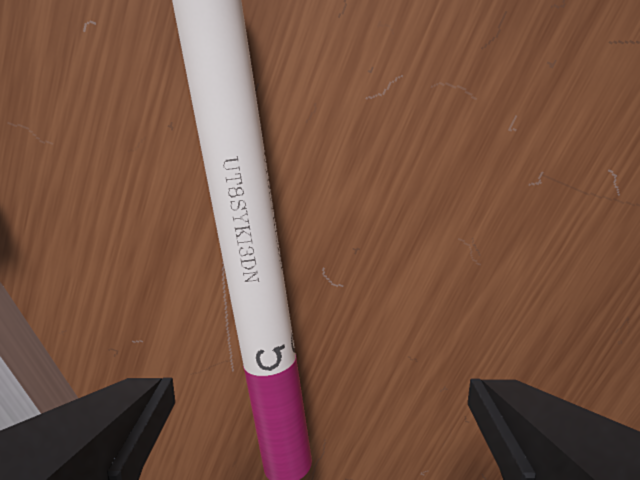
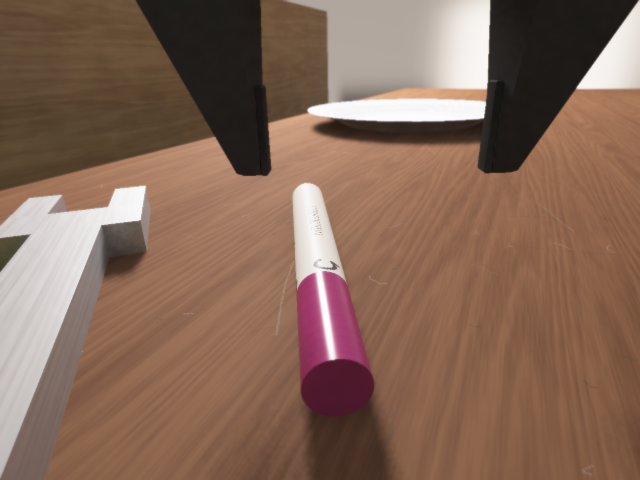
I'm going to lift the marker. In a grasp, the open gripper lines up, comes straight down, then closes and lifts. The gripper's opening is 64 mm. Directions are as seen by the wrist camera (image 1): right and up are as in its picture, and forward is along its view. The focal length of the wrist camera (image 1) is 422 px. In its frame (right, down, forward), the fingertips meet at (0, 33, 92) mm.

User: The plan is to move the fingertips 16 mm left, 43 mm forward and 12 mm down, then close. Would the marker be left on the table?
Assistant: No
